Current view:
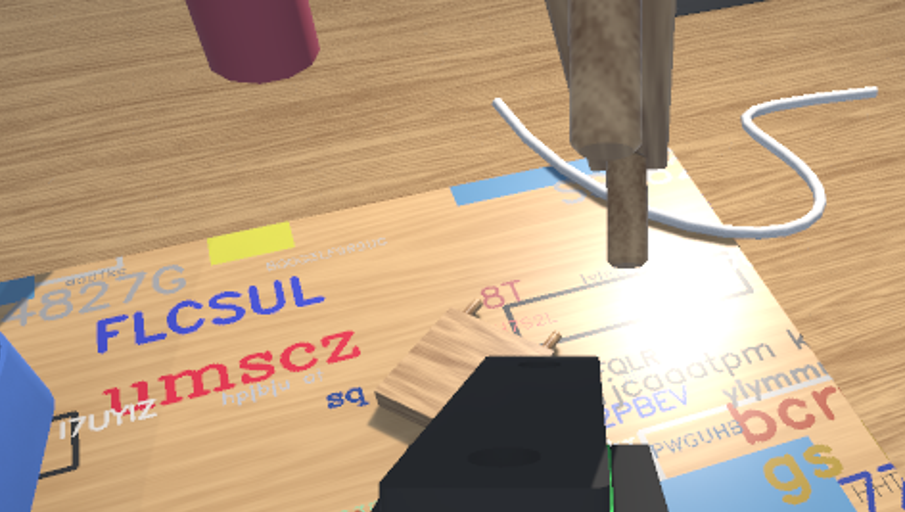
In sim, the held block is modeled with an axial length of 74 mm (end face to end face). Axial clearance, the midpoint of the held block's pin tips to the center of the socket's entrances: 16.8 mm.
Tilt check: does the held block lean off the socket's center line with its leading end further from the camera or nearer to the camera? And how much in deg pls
Nearer, 12.2 degrees
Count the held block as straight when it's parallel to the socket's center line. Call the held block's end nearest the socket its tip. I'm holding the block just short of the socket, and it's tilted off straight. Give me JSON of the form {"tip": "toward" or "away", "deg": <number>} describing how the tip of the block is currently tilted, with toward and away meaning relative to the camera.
{"tip": "toward", "deg": 12.2}
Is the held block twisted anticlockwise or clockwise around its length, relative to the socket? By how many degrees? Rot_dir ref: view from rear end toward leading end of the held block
Clockwise, 4.6 degrees
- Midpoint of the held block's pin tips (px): [619, 224]
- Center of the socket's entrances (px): [526, 398]
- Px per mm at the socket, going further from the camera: 2.0
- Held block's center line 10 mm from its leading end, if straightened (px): [620, 114]
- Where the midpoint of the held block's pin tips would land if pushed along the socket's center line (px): [618, 393]
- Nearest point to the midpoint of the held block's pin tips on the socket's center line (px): [523, 224]
